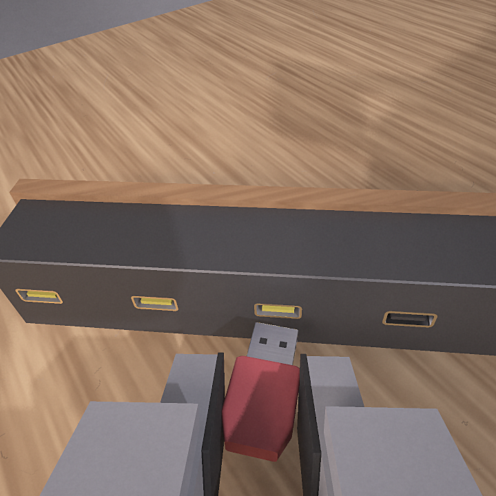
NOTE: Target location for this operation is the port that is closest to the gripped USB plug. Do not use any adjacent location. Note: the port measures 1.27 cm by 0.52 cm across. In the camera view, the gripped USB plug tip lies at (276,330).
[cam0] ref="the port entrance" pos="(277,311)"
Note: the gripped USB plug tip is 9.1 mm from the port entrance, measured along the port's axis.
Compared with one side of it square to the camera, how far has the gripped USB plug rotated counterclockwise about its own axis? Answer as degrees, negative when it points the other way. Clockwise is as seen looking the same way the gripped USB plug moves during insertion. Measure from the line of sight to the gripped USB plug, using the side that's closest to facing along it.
+5
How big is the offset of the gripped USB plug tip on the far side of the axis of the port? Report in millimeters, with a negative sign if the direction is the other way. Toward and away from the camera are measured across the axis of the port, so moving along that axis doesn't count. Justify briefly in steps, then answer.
Tip at (276,330), port at (277,311)
Gap along the axis ≈ 9.1 mm
Pushed straight in, it lands at (278,303)
Its miss has a component of 8.1 px toward the camera
Scale that way ≈ 1.99 px/mm
Offset = 8.1 / 1.99 = 4.1 mm
=> -4.1
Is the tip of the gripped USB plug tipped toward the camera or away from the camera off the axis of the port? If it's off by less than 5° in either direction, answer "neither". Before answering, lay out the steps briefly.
If it were straight, the gripped USB plug would be seen about 58° from end-on
It's seen about 55° from end-on
Its rear end leans 58 - 55 = 3° toward the camera, so its tip points away from the camera
=> neither
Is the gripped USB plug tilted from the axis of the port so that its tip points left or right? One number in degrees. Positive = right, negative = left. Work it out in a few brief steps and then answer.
Tip at (276,330)
30 mm back along its center line: (253,437)
If it were straight, that would be at (267,443)
The difference has a component of 14.4 px left
At about 4.42 px/mm, that's 14.4 / 4.42 = 3.3 mm
Its rear end leans asin(3.3 / 30) = 6° that way, so its tip points right
=> +6
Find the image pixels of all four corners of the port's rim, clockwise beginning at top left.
(256,304), (299,307), (299,317), (256,314)
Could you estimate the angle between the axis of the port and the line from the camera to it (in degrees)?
55°
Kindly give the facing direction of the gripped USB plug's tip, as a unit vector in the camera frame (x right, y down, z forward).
[0.22, -0.66, 0.72]
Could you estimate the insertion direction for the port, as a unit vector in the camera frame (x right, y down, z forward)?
[0.11, -0.72, 0.69]
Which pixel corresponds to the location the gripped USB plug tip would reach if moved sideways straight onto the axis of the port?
(275,338)
